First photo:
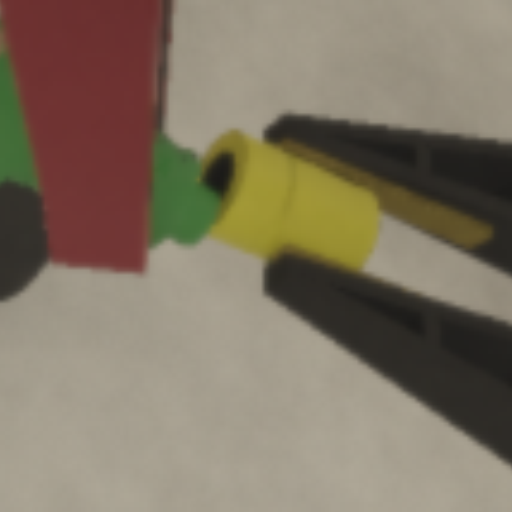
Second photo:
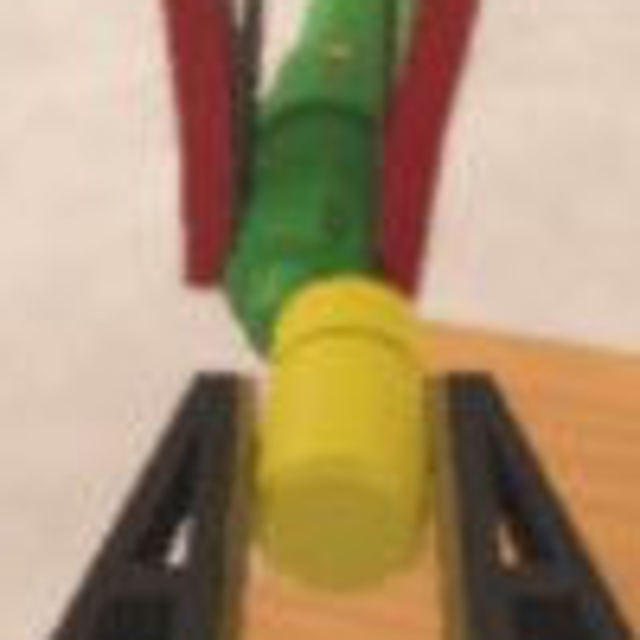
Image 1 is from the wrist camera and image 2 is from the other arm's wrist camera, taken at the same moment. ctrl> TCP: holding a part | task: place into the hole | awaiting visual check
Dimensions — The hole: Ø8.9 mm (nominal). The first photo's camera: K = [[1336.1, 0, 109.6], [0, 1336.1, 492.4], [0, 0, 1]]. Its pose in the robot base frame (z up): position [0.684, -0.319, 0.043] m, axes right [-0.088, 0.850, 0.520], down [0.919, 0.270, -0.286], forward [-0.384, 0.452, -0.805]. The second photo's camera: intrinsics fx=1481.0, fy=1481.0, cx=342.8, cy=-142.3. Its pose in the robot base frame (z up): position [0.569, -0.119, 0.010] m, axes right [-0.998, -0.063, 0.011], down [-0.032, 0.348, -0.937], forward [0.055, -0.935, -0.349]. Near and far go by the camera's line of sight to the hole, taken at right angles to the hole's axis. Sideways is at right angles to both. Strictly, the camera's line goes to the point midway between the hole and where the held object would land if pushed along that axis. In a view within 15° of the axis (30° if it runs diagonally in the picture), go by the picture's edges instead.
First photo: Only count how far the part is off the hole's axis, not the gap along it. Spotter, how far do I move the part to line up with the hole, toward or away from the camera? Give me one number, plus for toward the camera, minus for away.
-3 mm

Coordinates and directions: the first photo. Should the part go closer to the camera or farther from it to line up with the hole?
Farther

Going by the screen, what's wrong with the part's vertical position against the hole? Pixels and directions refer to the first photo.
It's low

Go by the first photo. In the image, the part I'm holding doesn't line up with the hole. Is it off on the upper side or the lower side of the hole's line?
lower

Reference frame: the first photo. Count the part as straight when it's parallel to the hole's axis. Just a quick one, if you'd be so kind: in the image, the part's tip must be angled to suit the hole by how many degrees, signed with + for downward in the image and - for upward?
-6°

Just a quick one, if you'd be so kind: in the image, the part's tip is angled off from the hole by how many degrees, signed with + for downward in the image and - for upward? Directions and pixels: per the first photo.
+6°

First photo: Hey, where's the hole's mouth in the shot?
[216, 181]

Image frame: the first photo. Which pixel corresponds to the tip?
[200, 220]

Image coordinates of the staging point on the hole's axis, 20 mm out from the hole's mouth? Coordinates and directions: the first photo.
[90, 124]

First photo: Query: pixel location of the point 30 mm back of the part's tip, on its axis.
[11, 111]

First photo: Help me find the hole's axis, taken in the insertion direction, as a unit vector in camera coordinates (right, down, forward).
[0.85, 0.26, 0.46]

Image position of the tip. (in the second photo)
[284, 335]

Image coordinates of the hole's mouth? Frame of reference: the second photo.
[350, 342]

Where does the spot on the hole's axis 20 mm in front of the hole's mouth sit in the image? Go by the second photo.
[359, 221]

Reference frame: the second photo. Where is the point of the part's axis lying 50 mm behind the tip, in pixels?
[350, 65]

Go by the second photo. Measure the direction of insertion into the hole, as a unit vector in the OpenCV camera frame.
[-0.05, 0.35, -0.94]

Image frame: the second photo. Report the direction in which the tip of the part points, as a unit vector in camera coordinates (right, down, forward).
[-0.13, 0.40, -0.91]

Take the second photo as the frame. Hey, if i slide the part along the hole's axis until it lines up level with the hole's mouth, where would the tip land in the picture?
[283, 346]

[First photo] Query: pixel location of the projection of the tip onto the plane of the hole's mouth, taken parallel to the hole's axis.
[210, 224]

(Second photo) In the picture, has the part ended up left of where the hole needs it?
Yes

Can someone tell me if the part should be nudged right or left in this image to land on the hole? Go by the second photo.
It should be nudged right.

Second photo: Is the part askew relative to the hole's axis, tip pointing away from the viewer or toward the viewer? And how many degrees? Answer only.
away, 4°

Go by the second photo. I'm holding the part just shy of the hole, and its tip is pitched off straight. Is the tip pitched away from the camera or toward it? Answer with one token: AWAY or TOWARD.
AWAY
